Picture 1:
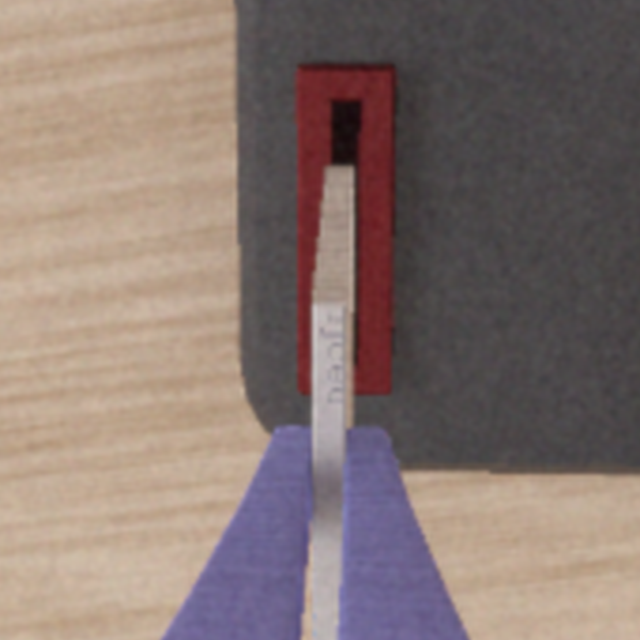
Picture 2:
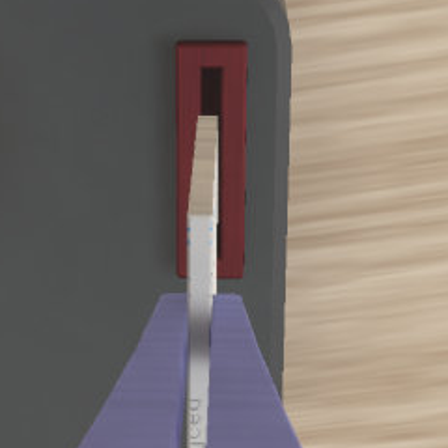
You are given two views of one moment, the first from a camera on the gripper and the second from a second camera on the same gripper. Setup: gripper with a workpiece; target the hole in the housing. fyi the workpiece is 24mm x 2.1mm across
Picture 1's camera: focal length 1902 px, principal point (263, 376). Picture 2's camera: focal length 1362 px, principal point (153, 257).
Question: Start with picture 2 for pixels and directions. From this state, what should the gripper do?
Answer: It's lined up and straight, so guide it straight in.
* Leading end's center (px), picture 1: (339, 315)
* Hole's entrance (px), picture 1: (345, 237)
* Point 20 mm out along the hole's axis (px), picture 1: (339, 313)
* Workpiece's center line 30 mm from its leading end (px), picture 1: (329, 471)
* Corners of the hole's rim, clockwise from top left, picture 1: (331, 102), (360, 102), (358, 366), (330, 365)
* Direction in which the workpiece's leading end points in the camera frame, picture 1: [0.06, -0.36, 0.93]
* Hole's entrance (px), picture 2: (210, 165)
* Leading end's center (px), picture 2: (207, 221)
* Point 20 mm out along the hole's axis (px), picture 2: (207, 219)
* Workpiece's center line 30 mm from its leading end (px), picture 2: (200, 334)
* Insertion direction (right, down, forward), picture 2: [0.06, -0.36, 0.93]
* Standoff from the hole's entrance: 20.5 mm
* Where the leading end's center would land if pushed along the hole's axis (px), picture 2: (210, 165)
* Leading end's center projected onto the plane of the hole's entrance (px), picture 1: (345, 237)
